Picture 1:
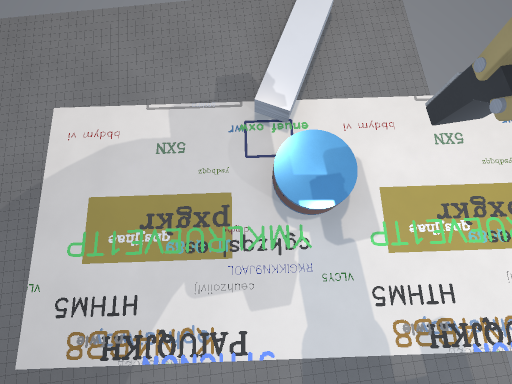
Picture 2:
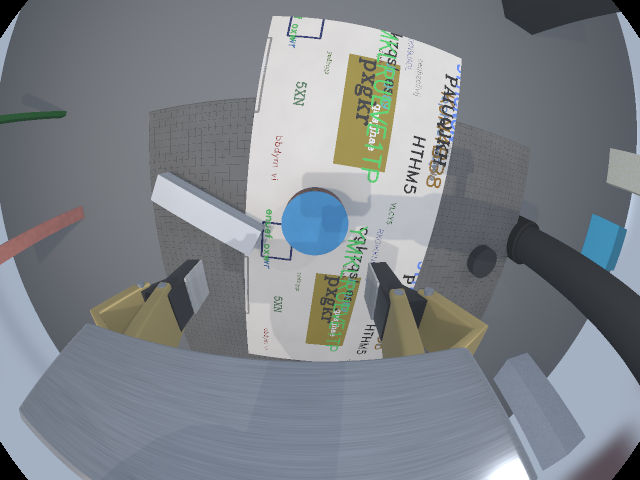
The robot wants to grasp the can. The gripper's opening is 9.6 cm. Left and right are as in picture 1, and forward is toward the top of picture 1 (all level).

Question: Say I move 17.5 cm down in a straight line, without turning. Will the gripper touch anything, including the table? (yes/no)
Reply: yes
